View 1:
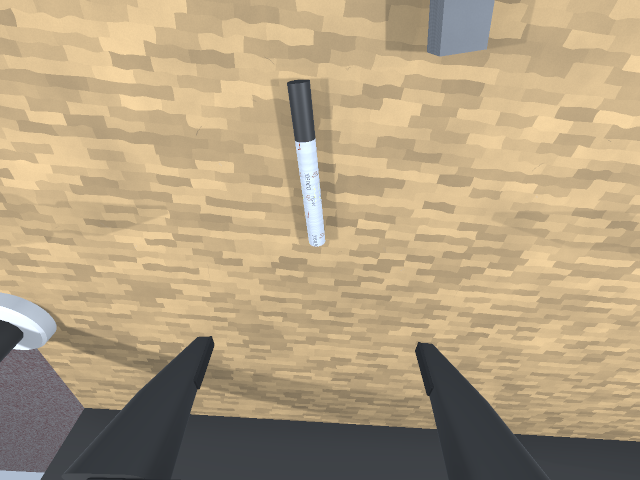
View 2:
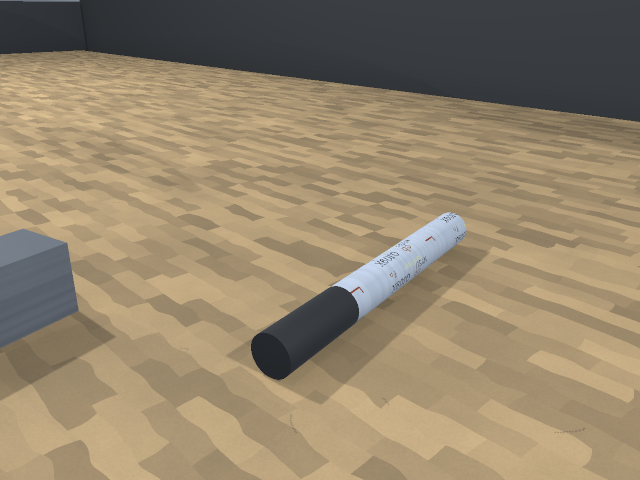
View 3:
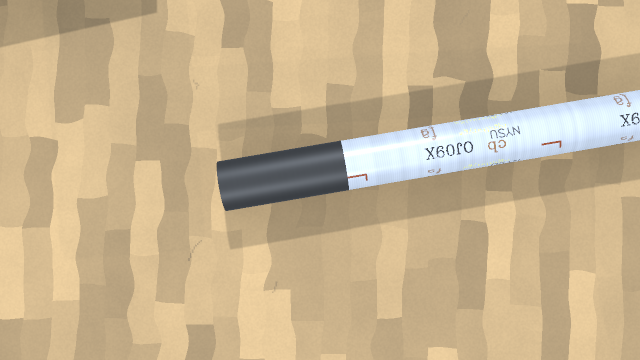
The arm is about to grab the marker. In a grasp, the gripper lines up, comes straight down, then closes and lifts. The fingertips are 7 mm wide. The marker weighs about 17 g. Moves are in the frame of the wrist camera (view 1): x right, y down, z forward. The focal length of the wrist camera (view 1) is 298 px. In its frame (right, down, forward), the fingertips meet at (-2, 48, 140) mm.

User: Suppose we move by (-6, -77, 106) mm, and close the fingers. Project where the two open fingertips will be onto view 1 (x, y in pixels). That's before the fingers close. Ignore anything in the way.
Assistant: (252, 203) and (367, 206)

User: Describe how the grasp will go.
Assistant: The fingers miss it, and close on air.
